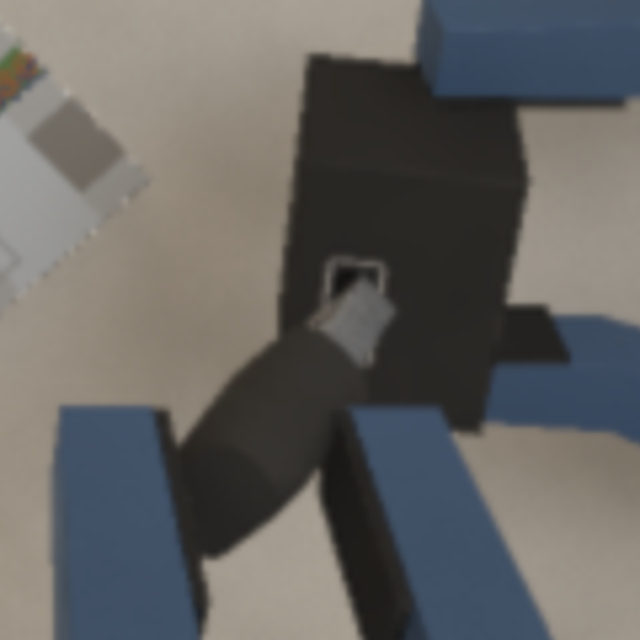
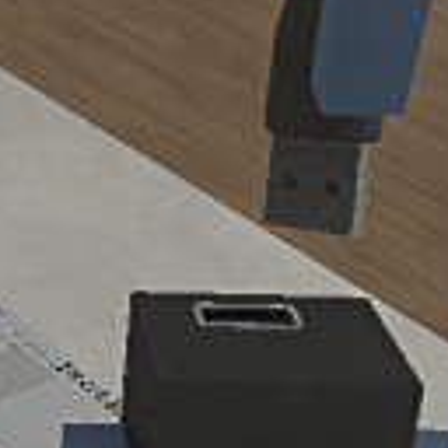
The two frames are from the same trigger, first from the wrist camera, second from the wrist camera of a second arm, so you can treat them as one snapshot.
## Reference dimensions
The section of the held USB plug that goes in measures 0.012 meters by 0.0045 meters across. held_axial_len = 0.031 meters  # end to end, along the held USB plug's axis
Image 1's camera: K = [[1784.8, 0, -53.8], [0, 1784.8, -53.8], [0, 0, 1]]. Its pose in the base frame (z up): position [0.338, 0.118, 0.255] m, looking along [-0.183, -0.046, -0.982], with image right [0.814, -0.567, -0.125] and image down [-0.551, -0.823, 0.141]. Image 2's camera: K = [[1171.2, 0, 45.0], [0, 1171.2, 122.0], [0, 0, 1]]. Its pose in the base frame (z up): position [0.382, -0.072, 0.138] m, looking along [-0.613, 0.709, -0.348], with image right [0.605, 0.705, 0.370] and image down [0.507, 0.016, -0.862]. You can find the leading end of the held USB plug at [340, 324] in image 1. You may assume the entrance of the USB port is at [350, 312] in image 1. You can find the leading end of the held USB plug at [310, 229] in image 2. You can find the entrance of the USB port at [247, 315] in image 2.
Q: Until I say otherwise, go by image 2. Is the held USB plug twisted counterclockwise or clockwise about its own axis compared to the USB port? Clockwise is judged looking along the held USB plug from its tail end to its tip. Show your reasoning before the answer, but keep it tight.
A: Across its tip, its midline runs from [265, 223] to [357, 236]
Matched to the USB port, that would run from [264, 224] to [355, 235]
So it's rolled about 33° clockwise
Final answer: clockwise
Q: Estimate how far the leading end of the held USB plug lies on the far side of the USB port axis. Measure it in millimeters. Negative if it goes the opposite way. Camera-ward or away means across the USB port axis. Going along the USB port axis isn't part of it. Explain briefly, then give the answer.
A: Image 2: tip at [310, 229], USB port at [247, 315]
Image 1: tip at [340, 324], USB port at [350, 312]
Let g be the gap along the axis, d the offset away from image 2's camera, and s the offset to the right in image 2
s ≈ 6.5 mm
In image 2 it looks 12.0 mm out along the axis: 0.88 g + 0.47 d - 0.01 s = 12.0
In image 1 it looks -0.9 mm across the axis (right is positive): -0.92 d + 0.4 s = -0.9
Solving: g = 11.7 mm, d = 3.8 mm
Final answer: 3.8
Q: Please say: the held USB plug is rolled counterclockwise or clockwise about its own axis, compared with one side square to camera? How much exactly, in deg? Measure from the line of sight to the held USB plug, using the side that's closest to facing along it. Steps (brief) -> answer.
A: Across its tip, its midline runs from [265, 223] to [357, 236]
Square to the camera, that would run from [263, 223] to [358, 236]
So it's rolled about 16° clockwise
Final answer: 16 degrees clockwise
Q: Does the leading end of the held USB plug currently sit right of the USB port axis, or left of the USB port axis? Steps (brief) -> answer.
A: Tip at [310, 229], USB port at [247, 315]
Gap along the axis ≈ 11.6 mm
Pushed straight in, it lands at [299, 310]
Its miss has a component of 50.5 px right
Scale that way ≈ 7.82 px/mm
Offset = 50.5 / 7.82 = 6.5 mm
Final answer: right
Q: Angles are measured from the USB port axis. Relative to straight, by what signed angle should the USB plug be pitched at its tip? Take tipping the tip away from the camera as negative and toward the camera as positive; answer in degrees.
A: -21°
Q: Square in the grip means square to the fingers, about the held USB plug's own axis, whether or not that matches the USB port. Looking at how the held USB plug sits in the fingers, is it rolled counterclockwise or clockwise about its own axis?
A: clockwise
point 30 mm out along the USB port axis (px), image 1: [353, 521]
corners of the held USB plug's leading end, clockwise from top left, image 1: [285, 339], [363, 274], [398, 309], [319, 373]
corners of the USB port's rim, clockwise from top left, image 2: [197, 305], [289, 307], [298, 326], [203, 323]
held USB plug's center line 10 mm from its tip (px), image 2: [319, 152]
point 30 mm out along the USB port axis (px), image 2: [274, 96]
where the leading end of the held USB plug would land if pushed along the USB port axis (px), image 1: [340, 253]
